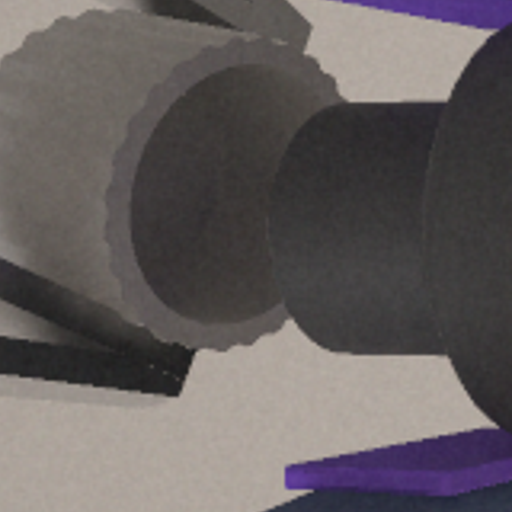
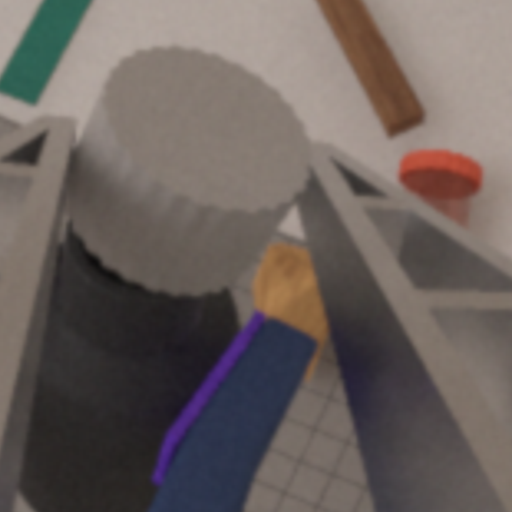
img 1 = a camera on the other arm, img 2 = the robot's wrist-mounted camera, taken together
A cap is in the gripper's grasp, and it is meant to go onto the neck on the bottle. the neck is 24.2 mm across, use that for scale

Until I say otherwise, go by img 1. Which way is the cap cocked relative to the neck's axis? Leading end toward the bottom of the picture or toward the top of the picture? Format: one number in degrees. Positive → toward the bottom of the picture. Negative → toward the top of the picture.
+11

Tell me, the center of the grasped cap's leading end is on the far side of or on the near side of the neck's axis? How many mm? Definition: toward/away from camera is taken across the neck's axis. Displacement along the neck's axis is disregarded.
Near side, 1.3 mm

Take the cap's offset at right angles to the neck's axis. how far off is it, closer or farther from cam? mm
closer, 1.3 mm

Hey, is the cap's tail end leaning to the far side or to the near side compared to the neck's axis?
Far side

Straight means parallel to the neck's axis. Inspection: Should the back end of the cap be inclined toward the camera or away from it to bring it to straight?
The back end should be inclined 7° toward the camera.

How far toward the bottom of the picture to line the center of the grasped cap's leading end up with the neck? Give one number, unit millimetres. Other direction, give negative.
+3.2

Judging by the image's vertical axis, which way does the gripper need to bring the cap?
Down

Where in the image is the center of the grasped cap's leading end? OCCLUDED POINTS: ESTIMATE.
(243, 195)

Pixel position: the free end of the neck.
(348, 228)

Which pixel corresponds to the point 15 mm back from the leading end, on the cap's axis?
(128, 168)

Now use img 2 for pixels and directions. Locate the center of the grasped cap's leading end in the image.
(163, 209)

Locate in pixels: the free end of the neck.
(141, 238)

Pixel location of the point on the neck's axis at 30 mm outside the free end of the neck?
(167, 98)

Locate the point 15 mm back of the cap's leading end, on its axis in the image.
(201, 141)

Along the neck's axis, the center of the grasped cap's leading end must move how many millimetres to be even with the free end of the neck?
10.5 mm

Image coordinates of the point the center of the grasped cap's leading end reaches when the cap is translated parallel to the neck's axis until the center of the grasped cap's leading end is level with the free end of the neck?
(154, 253)

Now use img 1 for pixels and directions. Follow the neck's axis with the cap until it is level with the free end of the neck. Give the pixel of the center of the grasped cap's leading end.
(339, 195)
